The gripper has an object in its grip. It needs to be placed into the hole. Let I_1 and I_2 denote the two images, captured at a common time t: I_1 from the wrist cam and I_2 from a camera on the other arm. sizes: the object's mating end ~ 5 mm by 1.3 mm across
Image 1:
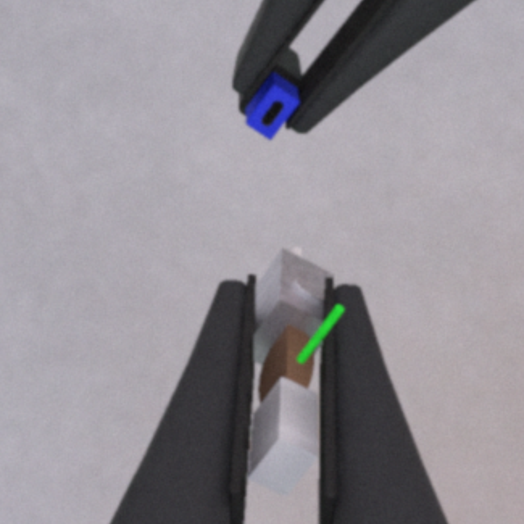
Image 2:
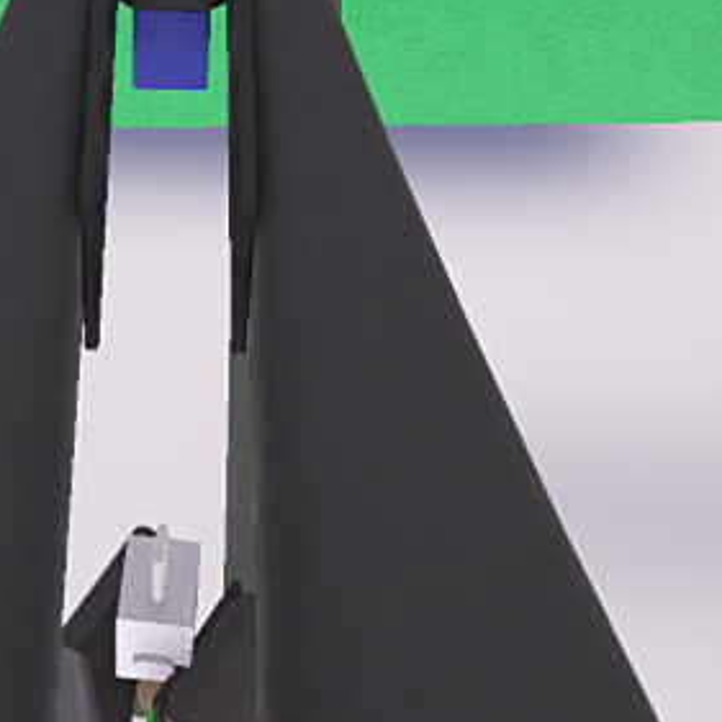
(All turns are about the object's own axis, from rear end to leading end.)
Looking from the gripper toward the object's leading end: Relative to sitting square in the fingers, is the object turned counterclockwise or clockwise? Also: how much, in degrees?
clockwise, 29.0°
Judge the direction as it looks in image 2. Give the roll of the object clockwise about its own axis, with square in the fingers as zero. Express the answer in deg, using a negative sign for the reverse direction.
-29.0
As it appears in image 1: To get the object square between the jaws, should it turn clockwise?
no
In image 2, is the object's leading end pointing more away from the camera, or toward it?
toward
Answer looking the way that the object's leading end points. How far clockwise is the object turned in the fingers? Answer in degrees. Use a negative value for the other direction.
29.0
